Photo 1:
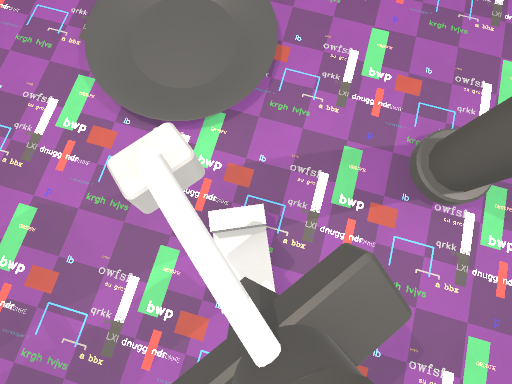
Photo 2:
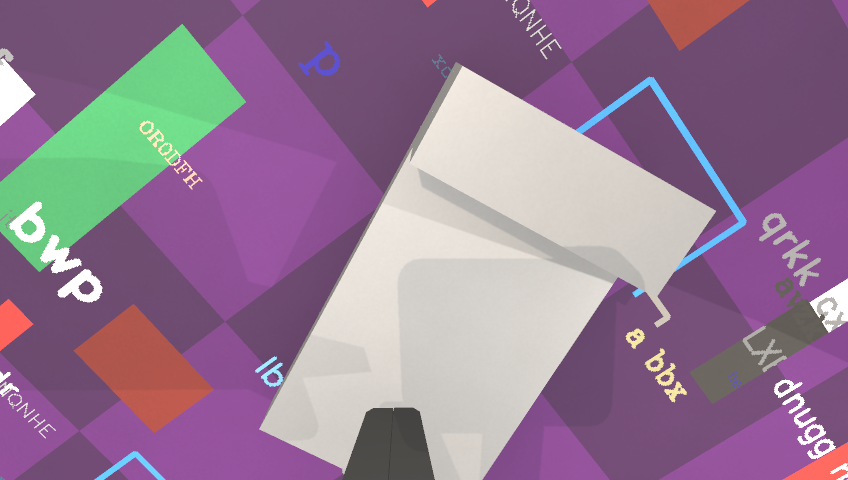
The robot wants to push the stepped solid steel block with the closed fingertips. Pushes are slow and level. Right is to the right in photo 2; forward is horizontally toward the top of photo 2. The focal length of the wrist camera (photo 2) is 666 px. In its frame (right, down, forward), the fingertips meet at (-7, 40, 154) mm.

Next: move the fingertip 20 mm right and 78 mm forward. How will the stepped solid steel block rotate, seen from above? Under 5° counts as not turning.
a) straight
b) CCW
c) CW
c

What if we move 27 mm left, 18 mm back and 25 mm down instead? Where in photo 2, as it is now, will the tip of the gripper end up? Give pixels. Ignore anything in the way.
(301, 422)

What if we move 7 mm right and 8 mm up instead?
(424, 435)

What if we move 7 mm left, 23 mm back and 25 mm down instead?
(374, 439)

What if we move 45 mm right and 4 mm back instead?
(586, 430)
